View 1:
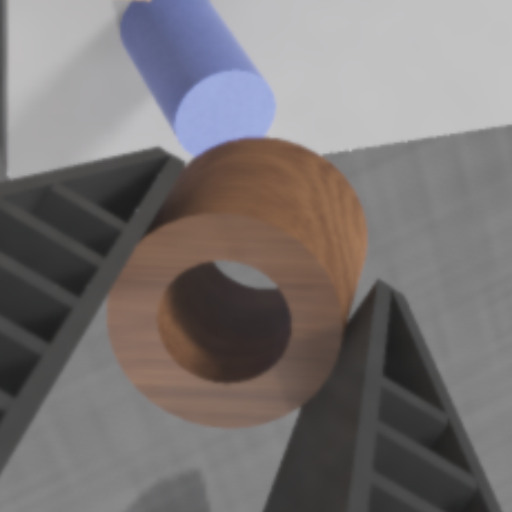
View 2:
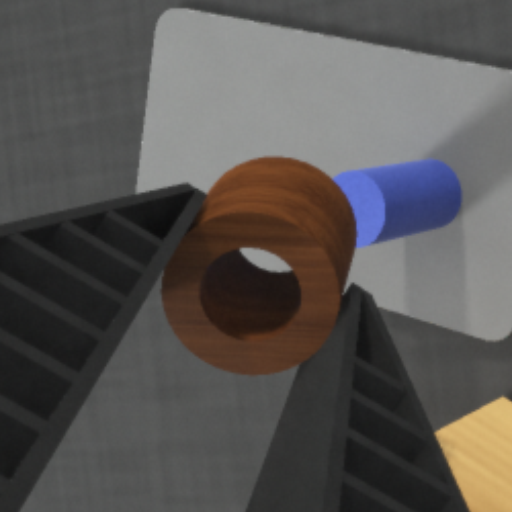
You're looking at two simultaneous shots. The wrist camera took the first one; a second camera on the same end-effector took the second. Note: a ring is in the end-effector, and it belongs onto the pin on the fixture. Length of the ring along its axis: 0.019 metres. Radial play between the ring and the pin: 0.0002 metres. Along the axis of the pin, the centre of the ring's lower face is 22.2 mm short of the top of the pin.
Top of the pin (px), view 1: [226, 116]
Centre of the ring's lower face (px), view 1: [263, 233]
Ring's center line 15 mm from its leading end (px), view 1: [234, 300]
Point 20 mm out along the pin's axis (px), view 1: [287, 212]
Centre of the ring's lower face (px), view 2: [278, 230]
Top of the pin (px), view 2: [353, 209]
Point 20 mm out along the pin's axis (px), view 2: [268, 226]
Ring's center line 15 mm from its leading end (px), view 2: [257, 278]
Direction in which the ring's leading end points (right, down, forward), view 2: [0.00, -0.25, 0.97]
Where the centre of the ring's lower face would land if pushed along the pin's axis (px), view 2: [371, 211]
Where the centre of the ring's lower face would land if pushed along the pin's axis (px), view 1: [196, 124]

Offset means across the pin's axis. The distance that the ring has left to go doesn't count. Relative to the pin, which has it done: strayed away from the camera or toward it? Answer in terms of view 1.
toward

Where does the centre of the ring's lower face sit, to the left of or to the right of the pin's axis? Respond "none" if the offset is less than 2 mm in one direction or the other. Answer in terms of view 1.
Left

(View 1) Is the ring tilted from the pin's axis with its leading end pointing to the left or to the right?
Right

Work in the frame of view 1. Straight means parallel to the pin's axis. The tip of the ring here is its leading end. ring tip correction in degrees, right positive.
-20.5

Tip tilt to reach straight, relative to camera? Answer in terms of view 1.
24.9° toward the camera.

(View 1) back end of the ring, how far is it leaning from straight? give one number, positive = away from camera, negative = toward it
-24.9°
